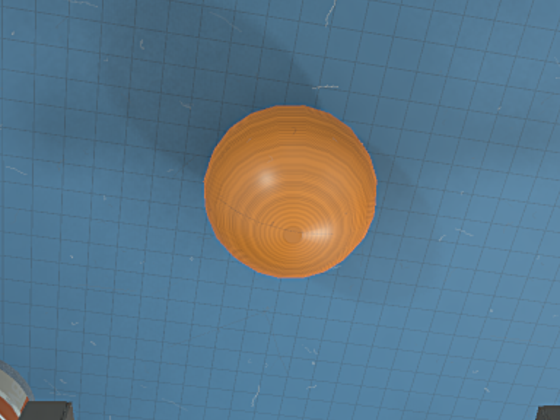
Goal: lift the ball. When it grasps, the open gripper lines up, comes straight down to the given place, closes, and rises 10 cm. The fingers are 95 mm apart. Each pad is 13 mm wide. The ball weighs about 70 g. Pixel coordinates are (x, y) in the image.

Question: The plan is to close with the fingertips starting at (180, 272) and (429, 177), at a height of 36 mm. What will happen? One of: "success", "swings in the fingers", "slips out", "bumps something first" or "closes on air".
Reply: success
